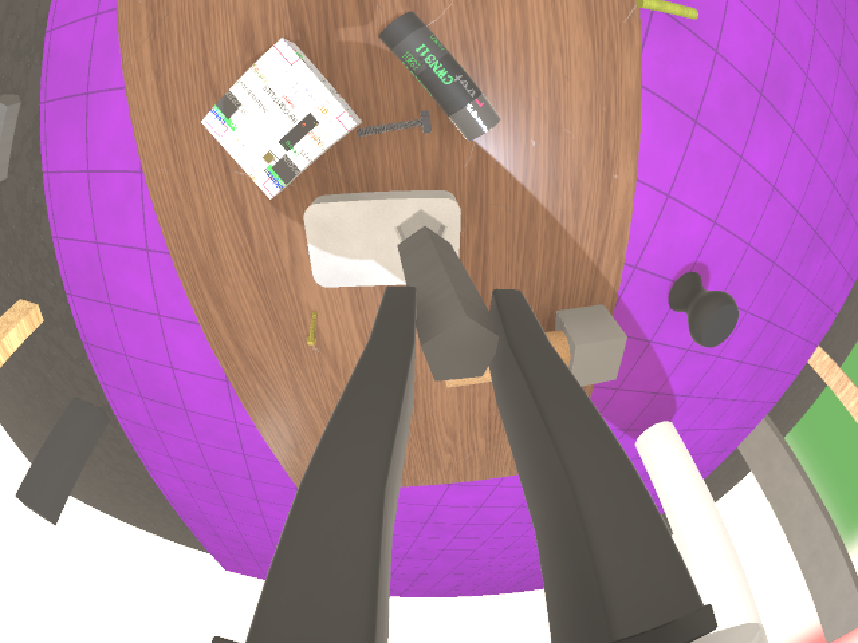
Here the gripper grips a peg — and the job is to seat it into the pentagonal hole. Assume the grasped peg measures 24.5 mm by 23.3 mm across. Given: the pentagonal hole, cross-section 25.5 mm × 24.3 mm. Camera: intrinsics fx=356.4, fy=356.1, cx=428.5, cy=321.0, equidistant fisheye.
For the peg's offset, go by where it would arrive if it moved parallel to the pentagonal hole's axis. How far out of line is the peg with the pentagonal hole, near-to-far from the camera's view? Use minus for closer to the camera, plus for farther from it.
-2.0 mm

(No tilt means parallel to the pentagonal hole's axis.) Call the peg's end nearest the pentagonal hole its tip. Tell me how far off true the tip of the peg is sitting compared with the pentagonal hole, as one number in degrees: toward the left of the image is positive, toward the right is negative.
7°
